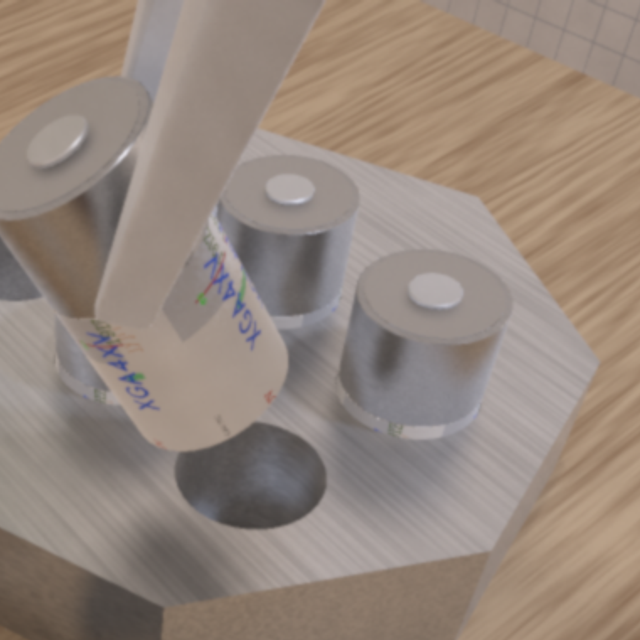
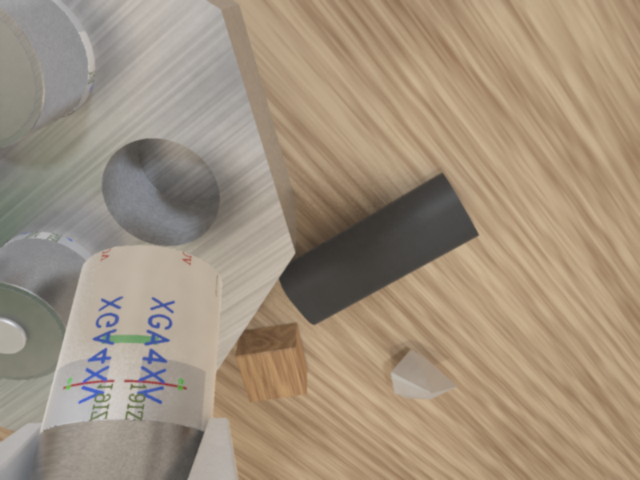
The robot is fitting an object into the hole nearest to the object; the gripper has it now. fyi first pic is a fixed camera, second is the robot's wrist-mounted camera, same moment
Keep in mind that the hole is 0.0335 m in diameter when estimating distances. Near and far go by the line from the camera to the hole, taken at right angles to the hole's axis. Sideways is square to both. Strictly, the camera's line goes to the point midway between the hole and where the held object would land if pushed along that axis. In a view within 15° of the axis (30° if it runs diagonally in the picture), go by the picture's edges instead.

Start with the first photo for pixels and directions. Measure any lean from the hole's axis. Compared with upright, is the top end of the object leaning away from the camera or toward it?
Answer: toward
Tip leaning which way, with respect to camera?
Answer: Away from the camera.
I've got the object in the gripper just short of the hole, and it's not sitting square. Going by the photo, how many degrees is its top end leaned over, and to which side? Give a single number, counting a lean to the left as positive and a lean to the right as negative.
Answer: 28°
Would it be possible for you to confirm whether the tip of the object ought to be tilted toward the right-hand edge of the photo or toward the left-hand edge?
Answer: It ought to be tilted toward the left-hand edge.
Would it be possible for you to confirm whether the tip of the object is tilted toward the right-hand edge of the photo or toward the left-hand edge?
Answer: It is tilted toward the right-hand edge.
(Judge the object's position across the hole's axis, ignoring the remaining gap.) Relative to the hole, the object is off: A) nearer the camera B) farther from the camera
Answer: A
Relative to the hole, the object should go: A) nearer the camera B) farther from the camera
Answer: B
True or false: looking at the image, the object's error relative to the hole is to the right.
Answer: False
